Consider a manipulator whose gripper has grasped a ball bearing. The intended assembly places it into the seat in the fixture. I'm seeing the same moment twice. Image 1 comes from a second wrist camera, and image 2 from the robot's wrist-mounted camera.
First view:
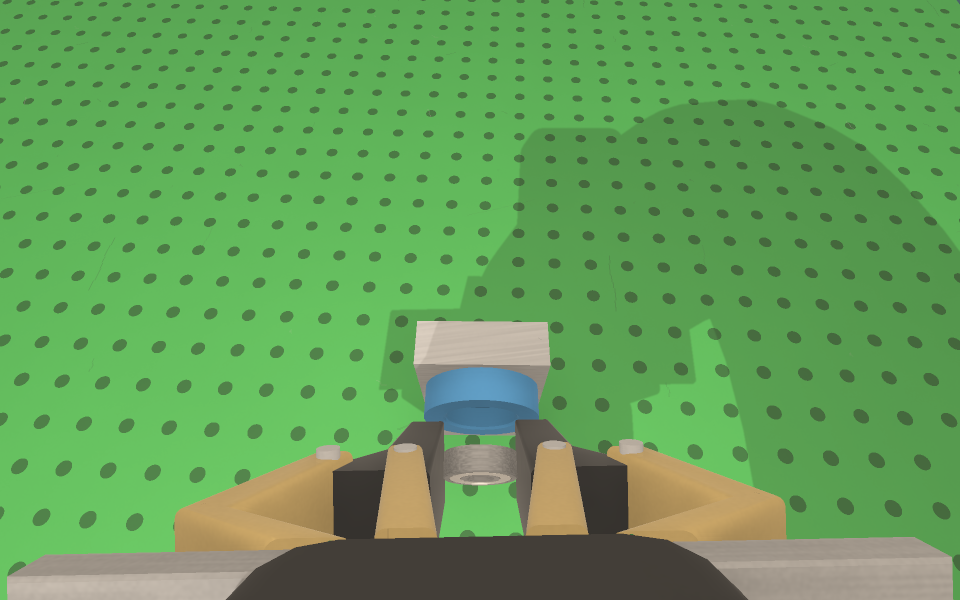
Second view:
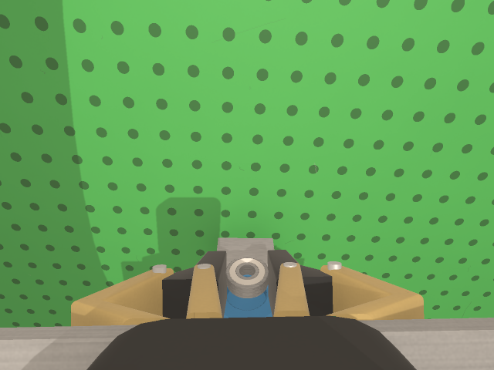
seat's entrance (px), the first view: (481, 419)
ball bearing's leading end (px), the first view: (480, 453)
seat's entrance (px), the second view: (246, 291)
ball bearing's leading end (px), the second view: (247, 280)
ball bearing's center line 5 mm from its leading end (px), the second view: (247, 272)
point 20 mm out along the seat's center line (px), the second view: (247, 260)
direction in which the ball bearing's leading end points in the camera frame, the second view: [0.00, 0.87, 0.49]
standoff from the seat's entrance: 10.0 mm
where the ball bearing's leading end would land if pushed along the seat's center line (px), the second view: (246, 295)
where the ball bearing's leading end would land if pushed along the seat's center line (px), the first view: (480, 416)
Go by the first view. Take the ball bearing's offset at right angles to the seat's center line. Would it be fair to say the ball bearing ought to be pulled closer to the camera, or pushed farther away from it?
pushed
